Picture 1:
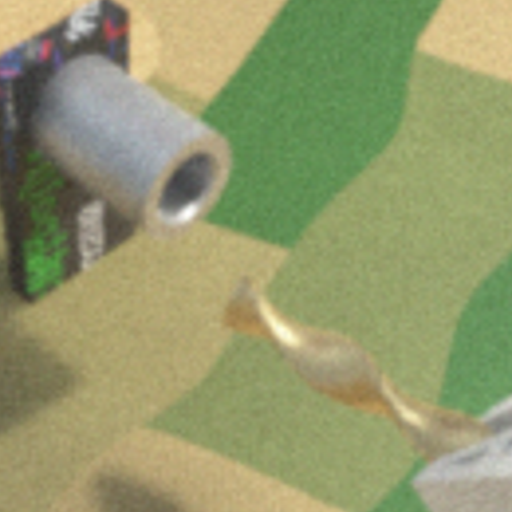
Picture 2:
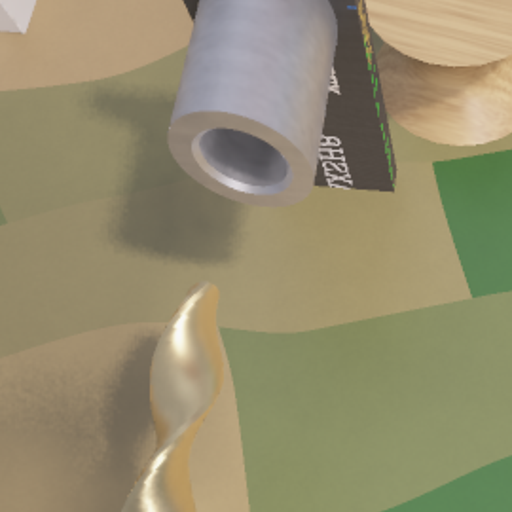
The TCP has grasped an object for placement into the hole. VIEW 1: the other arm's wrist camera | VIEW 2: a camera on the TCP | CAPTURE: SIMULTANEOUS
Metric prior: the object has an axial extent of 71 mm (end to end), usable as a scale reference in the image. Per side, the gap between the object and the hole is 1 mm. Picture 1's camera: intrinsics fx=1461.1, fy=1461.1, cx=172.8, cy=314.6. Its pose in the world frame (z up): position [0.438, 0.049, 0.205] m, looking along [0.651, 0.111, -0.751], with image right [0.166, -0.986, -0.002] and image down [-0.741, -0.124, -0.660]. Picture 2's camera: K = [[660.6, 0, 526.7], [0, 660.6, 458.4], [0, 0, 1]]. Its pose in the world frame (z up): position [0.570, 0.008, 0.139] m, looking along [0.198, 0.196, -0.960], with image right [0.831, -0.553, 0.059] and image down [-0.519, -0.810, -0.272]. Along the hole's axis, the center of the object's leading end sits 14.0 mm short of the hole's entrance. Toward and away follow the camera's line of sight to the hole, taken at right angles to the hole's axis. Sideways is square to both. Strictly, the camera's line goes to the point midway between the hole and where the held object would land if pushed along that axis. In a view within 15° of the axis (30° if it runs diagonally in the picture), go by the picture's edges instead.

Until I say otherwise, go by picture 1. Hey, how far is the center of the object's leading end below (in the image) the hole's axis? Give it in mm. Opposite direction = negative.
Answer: 8.2

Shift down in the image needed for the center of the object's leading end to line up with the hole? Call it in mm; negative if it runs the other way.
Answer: -8.2

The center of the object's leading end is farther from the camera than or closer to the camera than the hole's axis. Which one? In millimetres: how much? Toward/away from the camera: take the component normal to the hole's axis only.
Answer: 2.9 mm farther

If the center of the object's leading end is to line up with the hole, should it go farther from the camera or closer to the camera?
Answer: closer

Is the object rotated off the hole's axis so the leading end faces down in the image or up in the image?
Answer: down

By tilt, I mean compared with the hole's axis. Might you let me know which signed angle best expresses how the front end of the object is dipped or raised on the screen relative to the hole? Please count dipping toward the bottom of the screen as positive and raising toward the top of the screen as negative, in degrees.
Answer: +3°

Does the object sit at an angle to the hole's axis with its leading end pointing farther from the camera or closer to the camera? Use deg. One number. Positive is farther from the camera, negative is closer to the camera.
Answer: 1
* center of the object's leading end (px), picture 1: [235, 300]
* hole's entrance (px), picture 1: [188, 188]
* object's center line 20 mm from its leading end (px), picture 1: [356, 379]
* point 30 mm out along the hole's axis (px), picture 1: [360, 310]
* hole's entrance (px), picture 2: [243, 163]
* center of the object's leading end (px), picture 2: [202, 296]
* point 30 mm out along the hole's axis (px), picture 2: [196, 401]
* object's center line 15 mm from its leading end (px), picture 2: [181, 409]
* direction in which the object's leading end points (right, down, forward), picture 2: [0.01, -0.95, 0.32]
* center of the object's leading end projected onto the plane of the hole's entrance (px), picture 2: [222, 199]
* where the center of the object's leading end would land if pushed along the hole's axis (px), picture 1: [160, 245]

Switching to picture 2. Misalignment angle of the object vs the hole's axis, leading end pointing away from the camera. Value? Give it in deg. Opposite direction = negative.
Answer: 3

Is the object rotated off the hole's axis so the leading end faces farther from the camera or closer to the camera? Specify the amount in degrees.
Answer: 3° farther
